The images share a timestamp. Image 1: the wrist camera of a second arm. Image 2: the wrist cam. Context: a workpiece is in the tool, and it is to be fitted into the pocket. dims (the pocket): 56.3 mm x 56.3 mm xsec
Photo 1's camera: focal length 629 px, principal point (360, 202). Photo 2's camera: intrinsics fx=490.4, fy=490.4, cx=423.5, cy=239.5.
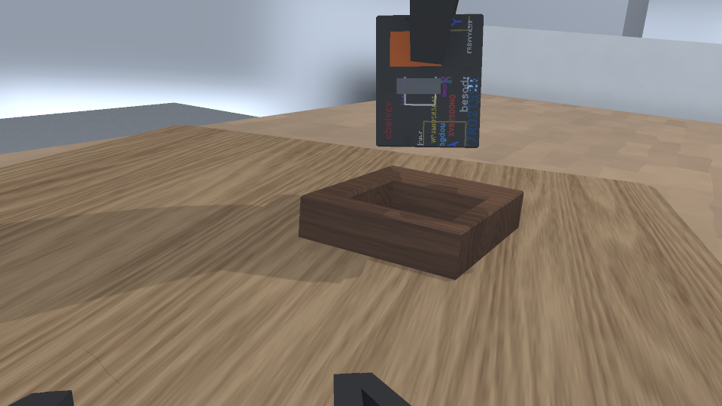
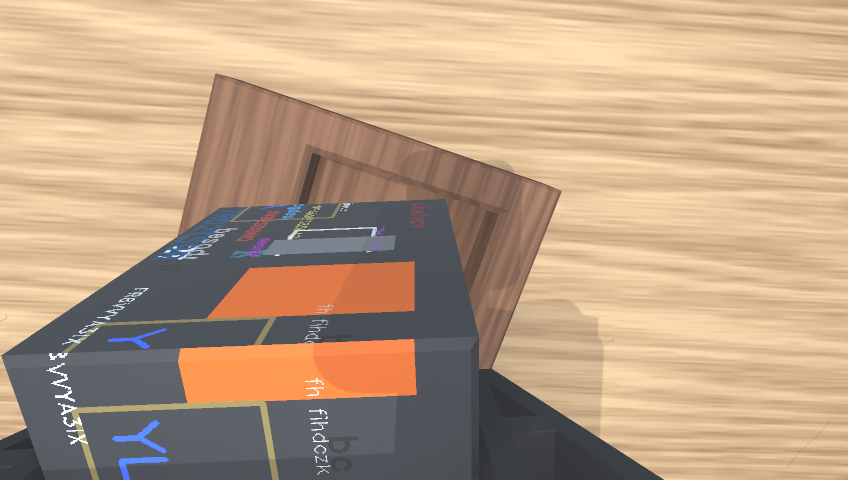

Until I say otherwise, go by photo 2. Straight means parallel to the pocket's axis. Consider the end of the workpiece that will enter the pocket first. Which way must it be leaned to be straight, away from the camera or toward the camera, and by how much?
Away from the camera, 5.6°

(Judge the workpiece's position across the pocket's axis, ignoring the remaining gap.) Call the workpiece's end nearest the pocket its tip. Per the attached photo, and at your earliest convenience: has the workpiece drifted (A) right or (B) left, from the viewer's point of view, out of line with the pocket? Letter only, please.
B

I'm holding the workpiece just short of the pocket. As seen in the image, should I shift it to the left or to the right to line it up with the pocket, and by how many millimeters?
To the right, 7.1 mm

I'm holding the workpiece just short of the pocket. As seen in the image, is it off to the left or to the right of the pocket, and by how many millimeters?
To the left, 7.1 mm

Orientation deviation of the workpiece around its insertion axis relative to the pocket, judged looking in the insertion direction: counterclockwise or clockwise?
counterclockwise

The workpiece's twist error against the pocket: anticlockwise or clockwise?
The twist error is anticlockwise.
